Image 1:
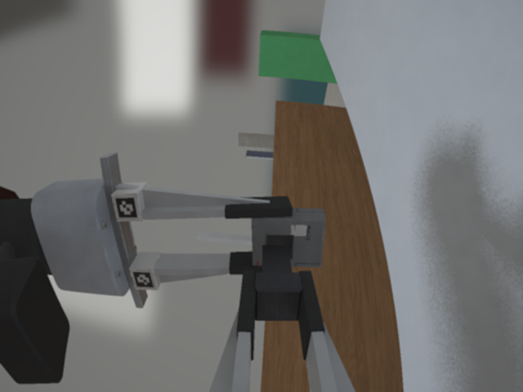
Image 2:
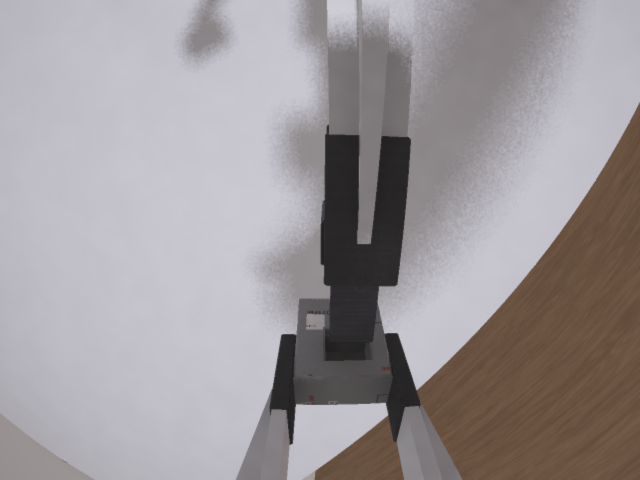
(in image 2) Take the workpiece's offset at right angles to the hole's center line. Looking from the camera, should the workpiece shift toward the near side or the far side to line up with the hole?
Far side
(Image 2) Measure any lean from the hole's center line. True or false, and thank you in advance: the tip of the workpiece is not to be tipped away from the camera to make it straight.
False
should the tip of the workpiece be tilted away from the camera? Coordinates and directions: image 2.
yes
